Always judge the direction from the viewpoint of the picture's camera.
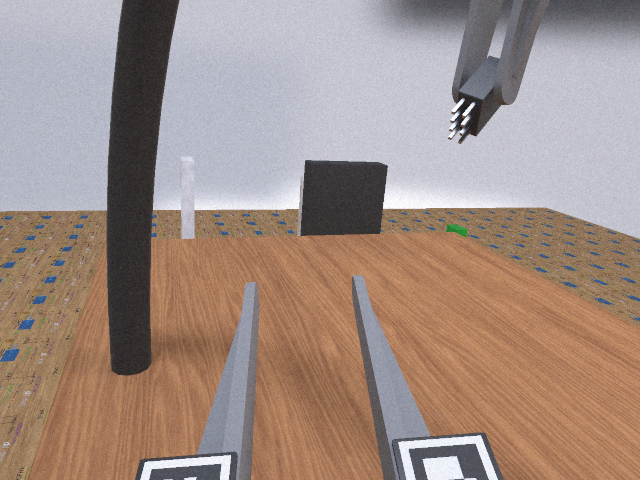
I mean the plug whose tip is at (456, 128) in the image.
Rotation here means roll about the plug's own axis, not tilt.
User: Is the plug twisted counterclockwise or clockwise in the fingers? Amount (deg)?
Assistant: clockwise, 24°
